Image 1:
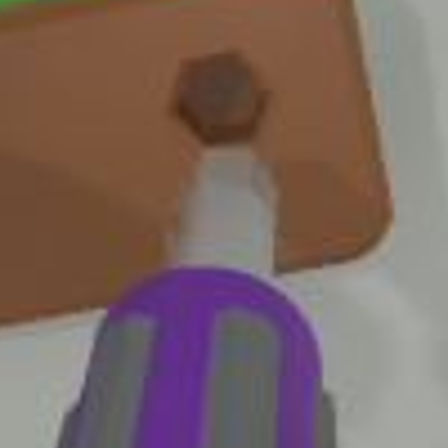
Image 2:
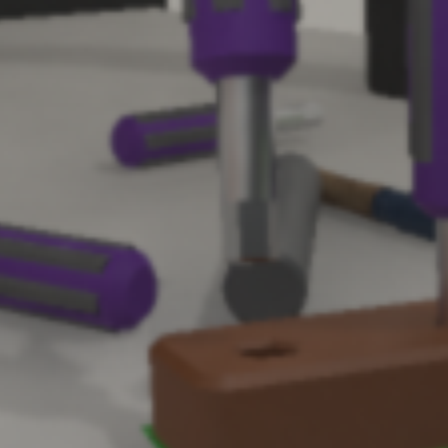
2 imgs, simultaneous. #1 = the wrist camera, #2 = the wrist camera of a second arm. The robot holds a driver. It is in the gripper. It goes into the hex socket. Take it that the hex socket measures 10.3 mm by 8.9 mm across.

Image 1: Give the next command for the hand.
Swing the driver's back end 2° right and 12° toward the top of the picture, pivoting on its tip. Turn it 13° counterclockwise, as seen from its back end. Move the driver 0.9 mm left and 5.4 mm toward the top of the picture. Then push it straight in.
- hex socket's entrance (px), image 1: (221, 105)
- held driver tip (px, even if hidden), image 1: (228, 184)
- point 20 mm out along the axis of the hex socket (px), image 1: (217, 142)
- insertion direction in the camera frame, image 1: [0.05, -0.17, 0.99]
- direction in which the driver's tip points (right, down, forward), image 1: [0.08, -0.37, 0.93]
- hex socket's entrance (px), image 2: (265, 348)
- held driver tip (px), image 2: (251, 262)
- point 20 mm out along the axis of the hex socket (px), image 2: (261, 229)
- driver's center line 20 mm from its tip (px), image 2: (246, 142)
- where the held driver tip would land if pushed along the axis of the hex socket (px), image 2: (254, 341)
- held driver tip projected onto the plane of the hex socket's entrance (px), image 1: (229, 155)
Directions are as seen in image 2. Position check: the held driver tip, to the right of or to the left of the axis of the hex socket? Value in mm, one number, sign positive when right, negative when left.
-1.8
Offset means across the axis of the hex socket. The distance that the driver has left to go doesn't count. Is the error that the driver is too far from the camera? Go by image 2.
Yes
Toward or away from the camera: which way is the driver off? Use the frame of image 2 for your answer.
Away from the camera
